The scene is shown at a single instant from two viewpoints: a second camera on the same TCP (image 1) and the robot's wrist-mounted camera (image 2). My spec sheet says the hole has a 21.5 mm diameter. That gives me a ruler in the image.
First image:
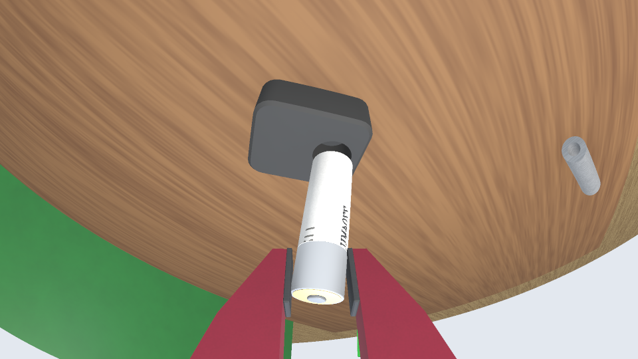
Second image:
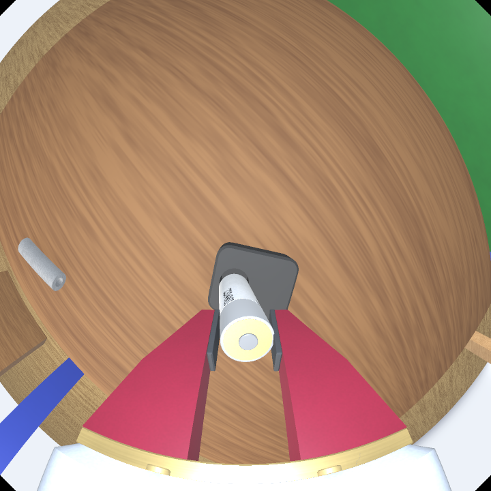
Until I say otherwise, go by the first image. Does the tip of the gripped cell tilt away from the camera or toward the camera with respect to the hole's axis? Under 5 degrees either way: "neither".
neither
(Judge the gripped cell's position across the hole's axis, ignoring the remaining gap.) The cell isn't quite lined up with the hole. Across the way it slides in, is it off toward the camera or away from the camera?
toward
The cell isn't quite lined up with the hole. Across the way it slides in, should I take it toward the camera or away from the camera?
away
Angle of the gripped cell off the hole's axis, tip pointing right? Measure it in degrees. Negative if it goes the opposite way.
5
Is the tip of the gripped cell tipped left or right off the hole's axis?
Right
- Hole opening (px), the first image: x=332, y=156
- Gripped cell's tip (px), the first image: x=332, y=165
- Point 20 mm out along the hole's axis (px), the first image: x=332, y=183
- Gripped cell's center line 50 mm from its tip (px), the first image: x=322, y=252
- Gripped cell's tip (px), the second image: x=233, y=288
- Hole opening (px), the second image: x=234, y=282
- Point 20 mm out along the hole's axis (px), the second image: x=233, y=291
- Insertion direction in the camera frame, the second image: [-0.04, -0.11, 0.99]
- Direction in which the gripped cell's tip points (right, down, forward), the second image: [-0.13, -0.09, 0.99]
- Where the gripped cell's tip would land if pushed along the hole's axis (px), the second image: x=234, y=284
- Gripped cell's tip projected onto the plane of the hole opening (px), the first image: x=332, y=153
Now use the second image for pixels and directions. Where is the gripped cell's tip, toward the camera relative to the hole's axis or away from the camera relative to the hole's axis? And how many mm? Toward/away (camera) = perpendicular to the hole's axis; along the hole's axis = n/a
Away, 1.6 mm
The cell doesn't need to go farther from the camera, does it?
No, it doesn't.
